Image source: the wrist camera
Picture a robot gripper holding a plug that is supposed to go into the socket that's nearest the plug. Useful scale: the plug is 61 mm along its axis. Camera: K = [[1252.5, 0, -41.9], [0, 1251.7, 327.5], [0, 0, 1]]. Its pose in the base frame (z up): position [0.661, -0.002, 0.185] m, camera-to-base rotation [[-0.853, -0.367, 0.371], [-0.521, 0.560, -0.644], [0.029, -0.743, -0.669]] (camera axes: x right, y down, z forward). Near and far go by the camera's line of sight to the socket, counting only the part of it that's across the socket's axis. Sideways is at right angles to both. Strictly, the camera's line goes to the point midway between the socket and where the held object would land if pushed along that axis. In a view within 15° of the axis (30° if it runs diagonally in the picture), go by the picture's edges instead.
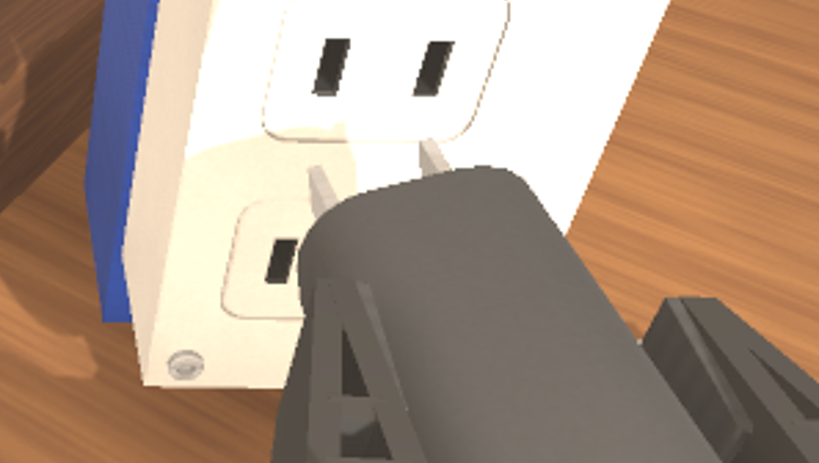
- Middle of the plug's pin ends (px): (369, 172)
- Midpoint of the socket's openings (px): (382, 68)
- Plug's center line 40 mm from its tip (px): (503, 421)
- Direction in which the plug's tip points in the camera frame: [-0.07, -0.67, 0.74]
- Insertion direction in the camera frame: [-0.01, -0.67, 0.74]
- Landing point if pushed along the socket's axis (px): (335, 94)
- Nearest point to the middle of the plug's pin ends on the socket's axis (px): (420, 145)
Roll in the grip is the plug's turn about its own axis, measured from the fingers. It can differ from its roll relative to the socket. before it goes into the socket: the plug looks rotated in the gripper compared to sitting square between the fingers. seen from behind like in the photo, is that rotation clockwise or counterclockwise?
counterclockwise
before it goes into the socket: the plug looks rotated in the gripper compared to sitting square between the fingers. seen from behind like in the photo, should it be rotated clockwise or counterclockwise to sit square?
clockwise
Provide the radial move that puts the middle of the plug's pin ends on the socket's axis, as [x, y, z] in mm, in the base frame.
[-4.2, -2.6, 3.8]
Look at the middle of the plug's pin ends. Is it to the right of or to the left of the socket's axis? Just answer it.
Left
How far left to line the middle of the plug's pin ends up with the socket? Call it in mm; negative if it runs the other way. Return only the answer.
-6
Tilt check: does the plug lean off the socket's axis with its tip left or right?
Left
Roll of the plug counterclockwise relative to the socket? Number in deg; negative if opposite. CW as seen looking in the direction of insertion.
16
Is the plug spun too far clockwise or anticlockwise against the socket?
anticlockwise
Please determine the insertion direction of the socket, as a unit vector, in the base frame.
[0.53, -0.85, 0.00]
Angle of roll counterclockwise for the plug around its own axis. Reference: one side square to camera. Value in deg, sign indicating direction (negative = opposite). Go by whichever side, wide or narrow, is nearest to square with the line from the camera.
-19
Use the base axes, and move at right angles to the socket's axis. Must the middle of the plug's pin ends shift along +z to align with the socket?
Yes
